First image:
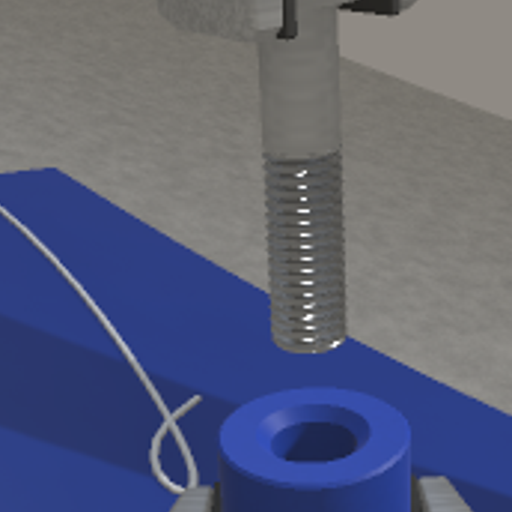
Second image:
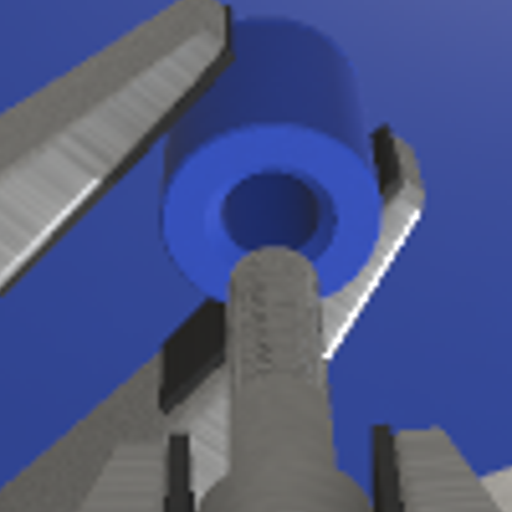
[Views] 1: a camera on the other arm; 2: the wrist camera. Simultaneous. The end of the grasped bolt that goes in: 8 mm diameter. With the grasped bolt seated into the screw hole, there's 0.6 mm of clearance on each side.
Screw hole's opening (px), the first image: (313, 432)
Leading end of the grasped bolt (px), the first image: (309, 337)
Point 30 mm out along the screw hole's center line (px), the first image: (303, 176)
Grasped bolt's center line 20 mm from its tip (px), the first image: (302, 158)
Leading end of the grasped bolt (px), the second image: (273, 283)
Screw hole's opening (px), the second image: (270, 221)
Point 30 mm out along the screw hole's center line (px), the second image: (278, 392)
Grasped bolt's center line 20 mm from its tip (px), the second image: (279, 405)
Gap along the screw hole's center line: 12 mm
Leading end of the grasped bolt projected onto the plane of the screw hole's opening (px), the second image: (270, 221)
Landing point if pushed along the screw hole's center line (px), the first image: (313, 432)
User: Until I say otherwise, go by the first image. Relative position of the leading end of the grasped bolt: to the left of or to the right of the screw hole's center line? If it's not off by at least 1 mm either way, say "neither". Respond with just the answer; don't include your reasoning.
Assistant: neither
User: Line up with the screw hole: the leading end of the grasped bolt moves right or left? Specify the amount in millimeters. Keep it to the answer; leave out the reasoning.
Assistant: 0 mm
